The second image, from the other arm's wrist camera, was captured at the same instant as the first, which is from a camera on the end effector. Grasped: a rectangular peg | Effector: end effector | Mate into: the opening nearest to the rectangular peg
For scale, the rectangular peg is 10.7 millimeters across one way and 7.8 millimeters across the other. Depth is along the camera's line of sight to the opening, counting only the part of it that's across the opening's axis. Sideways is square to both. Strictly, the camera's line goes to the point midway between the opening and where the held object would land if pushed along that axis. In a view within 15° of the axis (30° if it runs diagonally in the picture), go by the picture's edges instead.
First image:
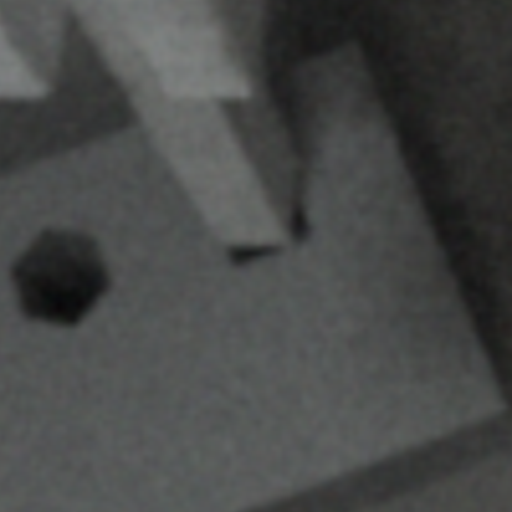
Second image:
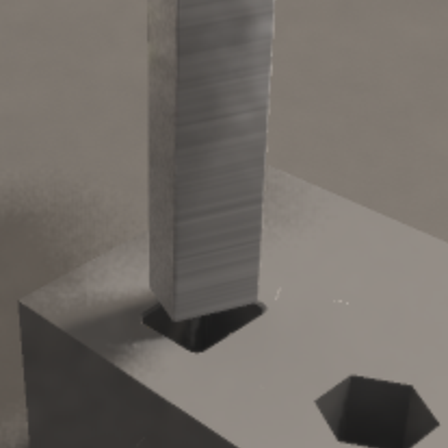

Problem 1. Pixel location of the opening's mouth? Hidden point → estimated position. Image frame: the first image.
(254, 202)
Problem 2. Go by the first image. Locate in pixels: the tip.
(259, 199)
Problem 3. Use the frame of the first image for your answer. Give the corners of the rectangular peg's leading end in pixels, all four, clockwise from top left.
(228, 153), (296, 154), (291, 246), (221, 245)
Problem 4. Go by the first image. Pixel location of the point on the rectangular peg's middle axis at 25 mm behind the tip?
(217, 119)
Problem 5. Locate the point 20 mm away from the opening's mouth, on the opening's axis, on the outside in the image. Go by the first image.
(221, 141)
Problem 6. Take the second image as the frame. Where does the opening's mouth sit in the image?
(203, 312)
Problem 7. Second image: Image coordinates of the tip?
(202, 293)
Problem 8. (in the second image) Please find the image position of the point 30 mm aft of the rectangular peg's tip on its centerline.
(208, 58)
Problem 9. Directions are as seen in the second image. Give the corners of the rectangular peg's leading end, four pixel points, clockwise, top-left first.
(148, 285), (229, 266), (259, 301), (174, 322)
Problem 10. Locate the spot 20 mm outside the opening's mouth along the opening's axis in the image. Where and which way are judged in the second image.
(206, 165)
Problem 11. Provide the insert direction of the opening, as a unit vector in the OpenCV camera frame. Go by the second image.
[0.08, 0.84, 0.53]
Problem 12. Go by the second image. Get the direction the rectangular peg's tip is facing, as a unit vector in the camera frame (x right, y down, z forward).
[0.08, 0.84, 0.53]
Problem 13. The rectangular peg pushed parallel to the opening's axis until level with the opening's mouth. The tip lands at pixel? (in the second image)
(202, 308)
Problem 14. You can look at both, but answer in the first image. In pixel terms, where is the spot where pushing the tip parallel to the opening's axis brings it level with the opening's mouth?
(262, 205)
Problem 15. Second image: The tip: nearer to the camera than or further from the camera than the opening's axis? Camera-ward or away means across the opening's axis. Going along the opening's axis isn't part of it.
Further
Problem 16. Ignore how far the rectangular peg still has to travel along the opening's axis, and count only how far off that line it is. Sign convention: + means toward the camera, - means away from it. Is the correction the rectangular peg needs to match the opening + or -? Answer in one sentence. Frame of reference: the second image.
The correction is +.
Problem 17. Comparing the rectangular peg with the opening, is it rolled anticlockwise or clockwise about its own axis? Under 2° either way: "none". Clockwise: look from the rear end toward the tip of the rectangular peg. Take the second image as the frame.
Clockwise
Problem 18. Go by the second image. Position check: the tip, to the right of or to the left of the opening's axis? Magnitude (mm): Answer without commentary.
0 mm
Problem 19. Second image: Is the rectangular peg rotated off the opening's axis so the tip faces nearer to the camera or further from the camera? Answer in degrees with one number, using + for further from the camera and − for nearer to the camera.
0.0
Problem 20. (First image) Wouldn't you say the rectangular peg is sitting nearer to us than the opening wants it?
Yes
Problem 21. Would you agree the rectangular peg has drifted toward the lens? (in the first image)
Yes
